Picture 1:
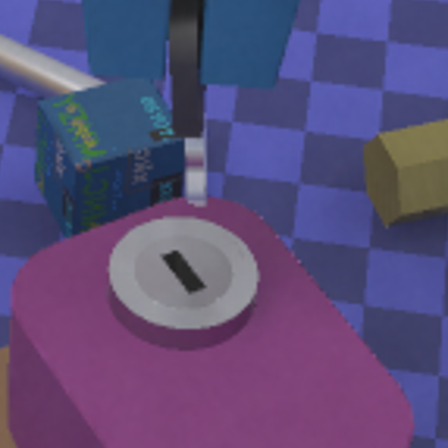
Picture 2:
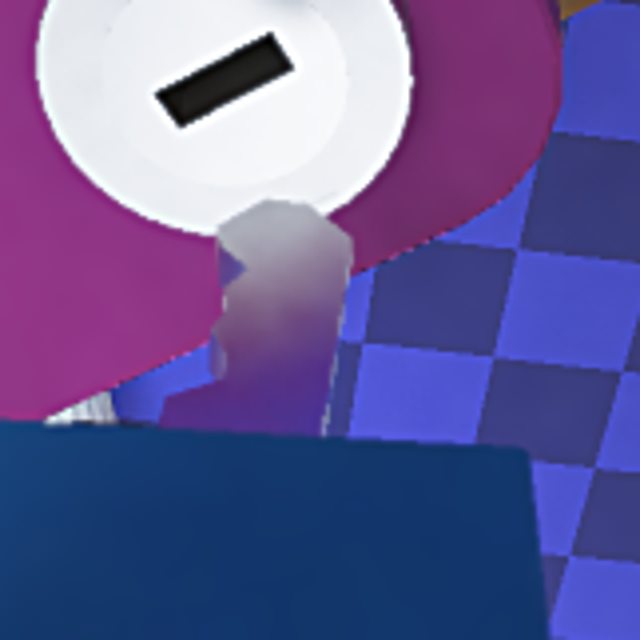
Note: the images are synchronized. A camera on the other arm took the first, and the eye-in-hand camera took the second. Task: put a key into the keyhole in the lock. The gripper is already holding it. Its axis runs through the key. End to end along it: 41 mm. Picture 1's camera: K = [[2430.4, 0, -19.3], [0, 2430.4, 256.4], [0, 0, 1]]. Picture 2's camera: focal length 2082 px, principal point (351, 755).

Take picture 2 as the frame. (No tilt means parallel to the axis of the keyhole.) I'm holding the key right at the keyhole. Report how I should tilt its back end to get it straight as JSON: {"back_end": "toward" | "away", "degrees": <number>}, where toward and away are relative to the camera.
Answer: {"back_end": "away", "degrees": 6}

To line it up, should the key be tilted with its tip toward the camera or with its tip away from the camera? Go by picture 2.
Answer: Tilt it 6° with its tip toward the camera.

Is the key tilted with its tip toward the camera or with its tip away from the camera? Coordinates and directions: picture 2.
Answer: It's tilted 6° with its tip away from the camera.

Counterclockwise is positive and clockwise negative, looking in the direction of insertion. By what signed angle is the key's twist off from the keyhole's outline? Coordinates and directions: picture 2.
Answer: -34°

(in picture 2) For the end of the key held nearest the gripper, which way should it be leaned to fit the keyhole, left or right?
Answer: right

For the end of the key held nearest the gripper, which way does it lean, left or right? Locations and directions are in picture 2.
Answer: left

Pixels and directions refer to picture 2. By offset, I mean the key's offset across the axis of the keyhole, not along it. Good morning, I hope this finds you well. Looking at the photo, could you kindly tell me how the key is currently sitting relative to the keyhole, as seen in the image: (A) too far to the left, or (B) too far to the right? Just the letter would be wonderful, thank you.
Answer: B

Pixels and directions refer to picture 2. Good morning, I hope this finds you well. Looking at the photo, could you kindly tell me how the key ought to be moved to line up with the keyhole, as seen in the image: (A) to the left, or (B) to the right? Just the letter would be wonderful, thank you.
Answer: A

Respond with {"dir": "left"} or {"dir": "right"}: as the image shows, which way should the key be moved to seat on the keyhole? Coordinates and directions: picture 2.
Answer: {"dir": "left"}

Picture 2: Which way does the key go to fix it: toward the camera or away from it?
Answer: Toward the camera, 0.7 mm.

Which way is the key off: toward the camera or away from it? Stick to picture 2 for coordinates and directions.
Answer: Away from the camera, 0.7 mm.

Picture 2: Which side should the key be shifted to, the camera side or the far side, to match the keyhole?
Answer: The camera side, 0.7 mm.
